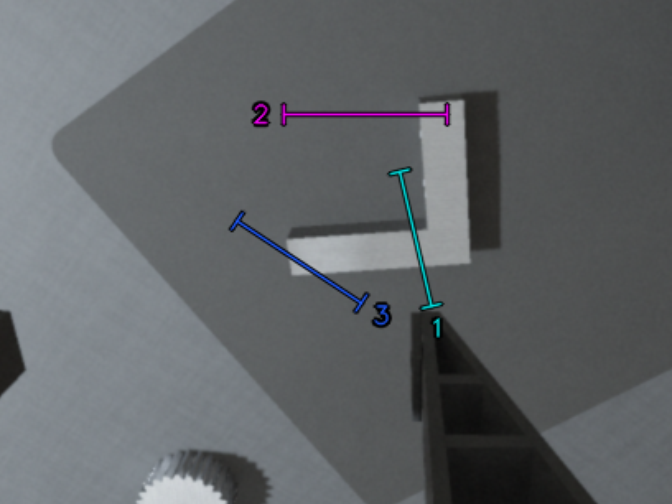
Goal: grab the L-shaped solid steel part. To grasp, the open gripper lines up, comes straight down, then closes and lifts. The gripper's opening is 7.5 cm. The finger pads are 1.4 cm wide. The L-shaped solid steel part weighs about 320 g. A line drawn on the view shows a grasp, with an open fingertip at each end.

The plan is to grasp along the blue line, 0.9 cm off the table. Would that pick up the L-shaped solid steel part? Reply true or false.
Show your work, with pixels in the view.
Open fingertips: (237, 221) and (361, 303)
Way in: clear.
The fingers overlap it by 0.6 cm from their tips.
They meet a corner or a slope.
That's too steep for friction to hold.
Answer: false
